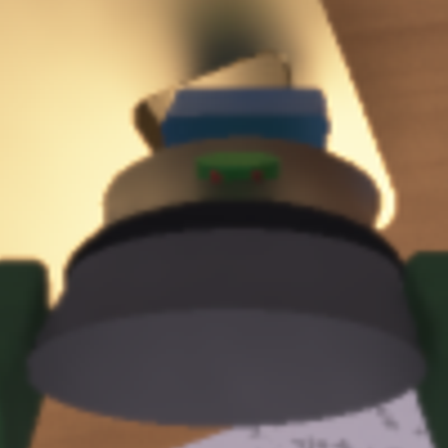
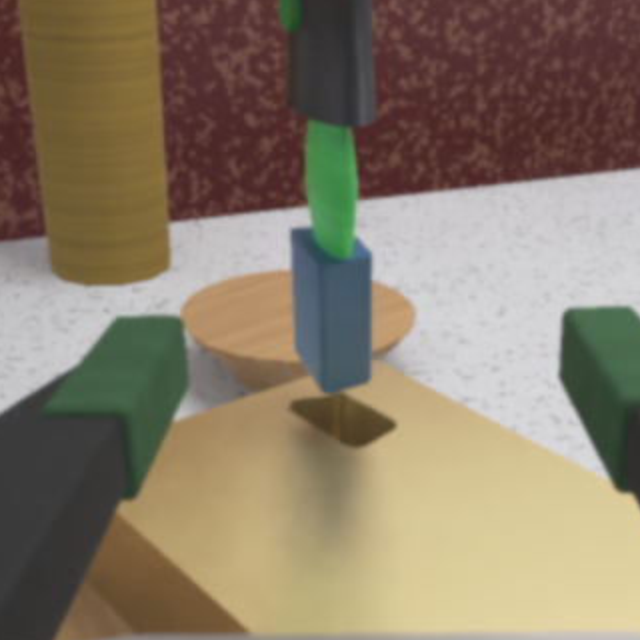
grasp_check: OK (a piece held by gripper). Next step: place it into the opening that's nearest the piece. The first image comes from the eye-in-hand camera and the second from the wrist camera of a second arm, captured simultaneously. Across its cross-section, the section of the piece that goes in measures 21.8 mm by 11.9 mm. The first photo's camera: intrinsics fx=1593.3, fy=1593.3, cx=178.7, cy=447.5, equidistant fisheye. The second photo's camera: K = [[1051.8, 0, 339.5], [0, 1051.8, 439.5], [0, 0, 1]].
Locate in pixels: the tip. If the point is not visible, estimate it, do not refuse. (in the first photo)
(250, 126)
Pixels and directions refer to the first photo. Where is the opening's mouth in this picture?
(221, 121)
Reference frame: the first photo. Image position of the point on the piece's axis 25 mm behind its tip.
(247, 155)
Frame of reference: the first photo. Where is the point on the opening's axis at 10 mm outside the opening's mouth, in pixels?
(221, 134)
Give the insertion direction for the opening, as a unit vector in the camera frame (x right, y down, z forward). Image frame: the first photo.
[0.02, -0.39, 0.92]
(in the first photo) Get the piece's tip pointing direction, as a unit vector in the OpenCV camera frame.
[0.06, -0.35, 0.94]
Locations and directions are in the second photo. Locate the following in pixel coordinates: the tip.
(333, 368)
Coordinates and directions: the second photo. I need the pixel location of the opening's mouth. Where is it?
(344, 416)
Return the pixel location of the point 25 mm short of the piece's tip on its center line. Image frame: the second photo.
(331, 259)
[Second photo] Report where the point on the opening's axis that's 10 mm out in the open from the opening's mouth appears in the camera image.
(344, 375)
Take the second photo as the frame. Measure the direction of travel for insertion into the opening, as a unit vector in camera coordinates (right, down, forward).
[-0.02, 0.87, 0.49]
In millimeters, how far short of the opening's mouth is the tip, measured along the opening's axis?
9.8 mm
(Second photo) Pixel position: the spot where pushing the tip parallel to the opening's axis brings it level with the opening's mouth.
(333, 408)
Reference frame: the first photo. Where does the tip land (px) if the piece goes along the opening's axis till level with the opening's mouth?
(249, 113)
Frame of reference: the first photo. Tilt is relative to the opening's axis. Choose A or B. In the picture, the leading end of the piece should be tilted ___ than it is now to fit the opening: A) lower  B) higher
B
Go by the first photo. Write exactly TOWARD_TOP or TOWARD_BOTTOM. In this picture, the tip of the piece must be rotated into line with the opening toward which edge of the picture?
TOWARD_TOP
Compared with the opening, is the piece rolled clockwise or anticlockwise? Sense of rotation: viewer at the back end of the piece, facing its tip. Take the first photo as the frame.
clockwise
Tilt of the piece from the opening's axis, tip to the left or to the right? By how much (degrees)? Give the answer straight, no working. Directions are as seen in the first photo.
2 degrees right
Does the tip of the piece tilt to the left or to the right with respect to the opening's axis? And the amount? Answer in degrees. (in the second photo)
1 degree right
